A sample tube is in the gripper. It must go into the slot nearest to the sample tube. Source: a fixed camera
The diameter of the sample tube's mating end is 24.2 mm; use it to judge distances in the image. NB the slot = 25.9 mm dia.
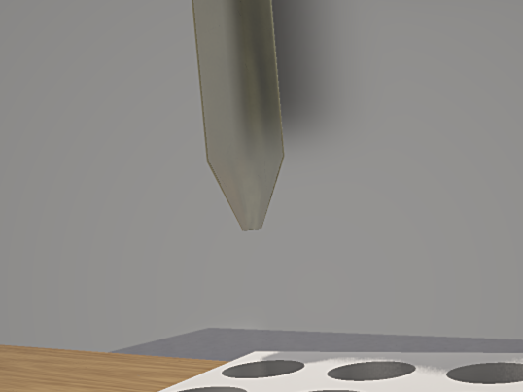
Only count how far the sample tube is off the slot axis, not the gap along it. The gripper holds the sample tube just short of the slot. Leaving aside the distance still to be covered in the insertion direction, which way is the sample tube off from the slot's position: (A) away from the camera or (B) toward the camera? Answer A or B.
A
